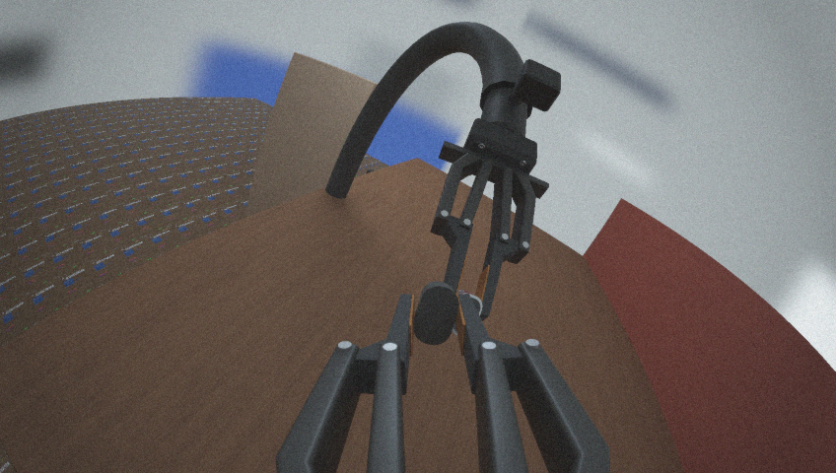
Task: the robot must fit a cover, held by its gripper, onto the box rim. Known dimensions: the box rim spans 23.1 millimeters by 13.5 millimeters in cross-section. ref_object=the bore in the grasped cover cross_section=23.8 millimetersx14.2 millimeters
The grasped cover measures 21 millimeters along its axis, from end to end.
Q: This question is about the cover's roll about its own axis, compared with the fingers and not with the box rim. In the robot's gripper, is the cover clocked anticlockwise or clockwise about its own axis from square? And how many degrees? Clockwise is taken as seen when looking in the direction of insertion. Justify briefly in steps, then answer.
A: Across its leading end, its midline runs from (418, 302) to (451, 311)
Square in the fingers, that would run from (417, 307) to (451, 307)
So it's rolled about 16° clockwise
=> Clockwise, 16 degrees
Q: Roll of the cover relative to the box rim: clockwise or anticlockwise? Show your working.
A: Across its leading end, its midline runs from (418, 302) to (451, 311)
Matched to the box rim, that would run from (418, 302) to (451, 312)
So it's rolled about 2° anticlockwise
=> Anticlockwise
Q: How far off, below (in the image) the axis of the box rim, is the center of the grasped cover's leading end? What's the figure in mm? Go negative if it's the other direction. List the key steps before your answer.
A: Leading end at (434, 307), box rim at (466, 316)
Gap along the axis ≈ 3.7 mm
Pushed straight on, it lands at (434, 306)
Its miss has a component of 10.3 px toward the top of the picture
Scale that way ≈ 1.89 px/mm
Offset = 10.3 / 1.89 = 5.4 mm
=> -5.4
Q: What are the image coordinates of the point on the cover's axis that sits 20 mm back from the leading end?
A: (436, 316)
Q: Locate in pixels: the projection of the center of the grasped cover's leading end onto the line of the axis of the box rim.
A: (468, 317)
